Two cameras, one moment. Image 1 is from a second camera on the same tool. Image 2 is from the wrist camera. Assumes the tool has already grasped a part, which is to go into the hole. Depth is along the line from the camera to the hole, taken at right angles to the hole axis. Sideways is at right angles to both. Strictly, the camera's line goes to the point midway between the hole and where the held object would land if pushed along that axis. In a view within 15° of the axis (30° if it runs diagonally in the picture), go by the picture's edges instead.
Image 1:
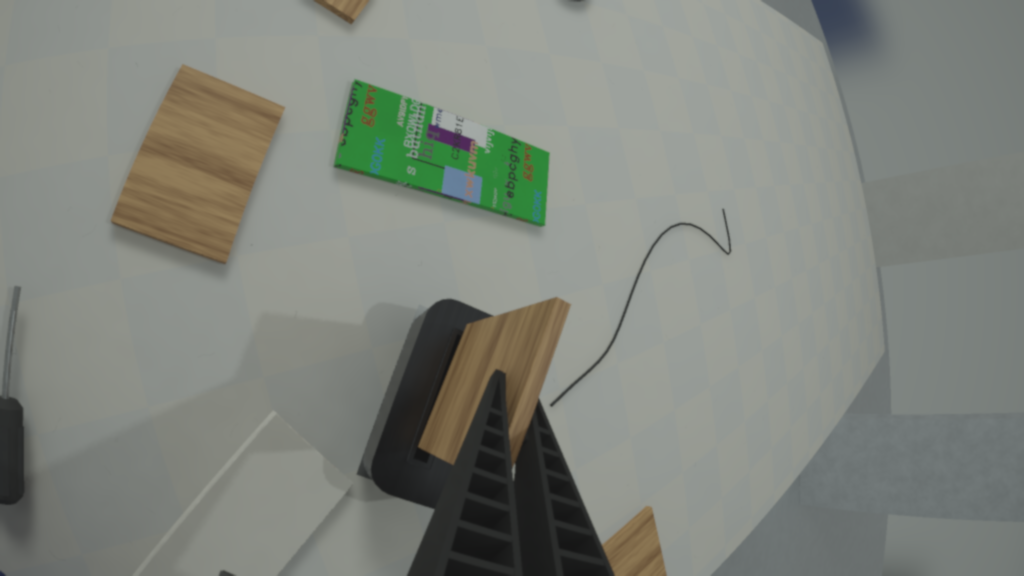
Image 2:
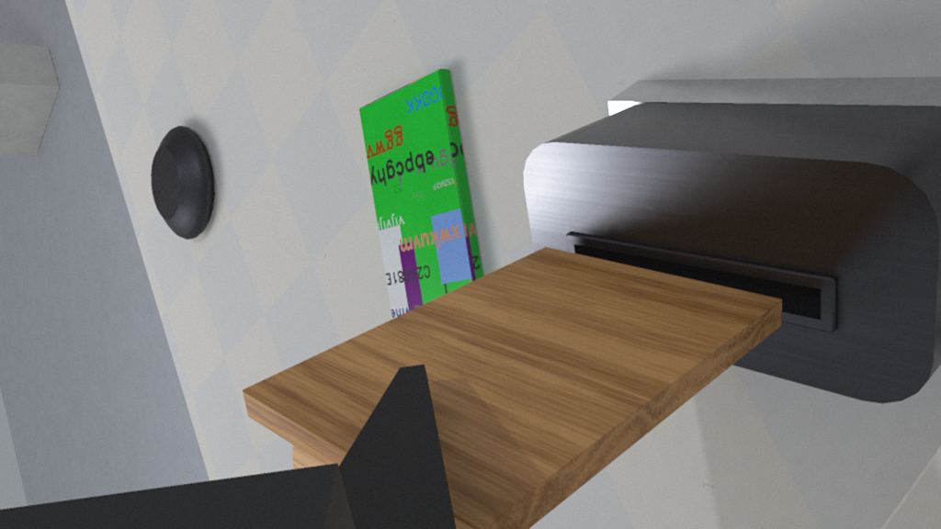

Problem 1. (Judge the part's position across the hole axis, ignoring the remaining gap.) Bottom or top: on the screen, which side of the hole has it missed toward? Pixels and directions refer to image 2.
top

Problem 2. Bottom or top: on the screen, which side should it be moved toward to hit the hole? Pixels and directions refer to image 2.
bottom

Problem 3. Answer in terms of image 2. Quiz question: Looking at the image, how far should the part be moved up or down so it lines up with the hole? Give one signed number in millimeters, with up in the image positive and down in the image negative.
-3.0 mm

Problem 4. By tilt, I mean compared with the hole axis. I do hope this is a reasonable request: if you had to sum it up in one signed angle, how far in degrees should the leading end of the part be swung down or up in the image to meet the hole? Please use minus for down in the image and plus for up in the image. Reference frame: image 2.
+2°

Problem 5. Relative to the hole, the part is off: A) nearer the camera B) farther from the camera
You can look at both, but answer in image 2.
B

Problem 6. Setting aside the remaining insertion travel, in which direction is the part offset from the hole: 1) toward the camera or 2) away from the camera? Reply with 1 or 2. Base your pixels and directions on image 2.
2

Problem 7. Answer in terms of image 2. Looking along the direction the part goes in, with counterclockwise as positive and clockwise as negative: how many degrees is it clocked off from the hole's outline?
-2°

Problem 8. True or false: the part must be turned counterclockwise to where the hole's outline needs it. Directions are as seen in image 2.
True

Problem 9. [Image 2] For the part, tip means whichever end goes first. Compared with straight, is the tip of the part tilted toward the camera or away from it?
The tip is tilted 3° away from the camera.

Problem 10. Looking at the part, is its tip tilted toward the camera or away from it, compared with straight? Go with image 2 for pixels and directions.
away
